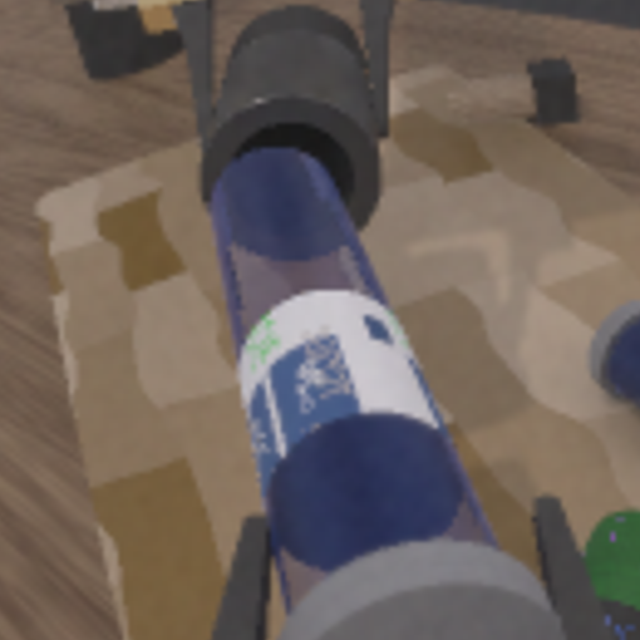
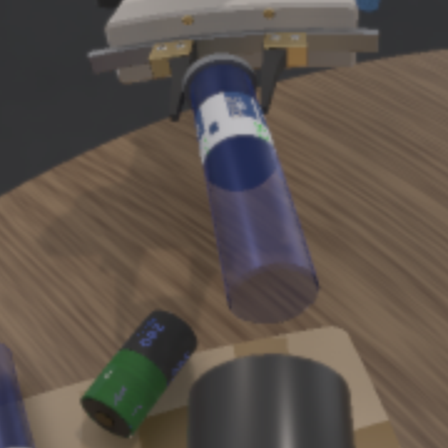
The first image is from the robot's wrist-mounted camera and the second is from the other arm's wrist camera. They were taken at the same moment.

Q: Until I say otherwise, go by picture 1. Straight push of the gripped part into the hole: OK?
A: No. Tilt the gripped part's back end 8.3 degrees to the left, pivoting on its tip. Shift the gripped part 3.0 mm to the right and 5.4 mm away from the viewer. Then push it straight in.
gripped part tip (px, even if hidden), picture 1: x=273, y=204
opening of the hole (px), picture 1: x=290, y=181
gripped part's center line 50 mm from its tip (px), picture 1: x=314, y=334
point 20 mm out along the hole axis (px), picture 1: x=288, y=220
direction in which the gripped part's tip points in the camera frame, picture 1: [-0.21, -0.66, 0.72]
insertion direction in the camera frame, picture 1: [-0.06, -0.68, 0.73]
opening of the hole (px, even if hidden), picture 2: x=269, y=398
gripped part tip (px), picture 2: x=274, y=298
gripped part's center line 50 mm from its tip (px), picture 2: x=244, y=179
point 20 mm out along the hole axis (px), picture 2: x=267, y=330
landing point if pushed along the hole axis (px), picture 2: x=277, y=384
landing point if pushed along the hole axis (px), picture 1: x=277, y=155
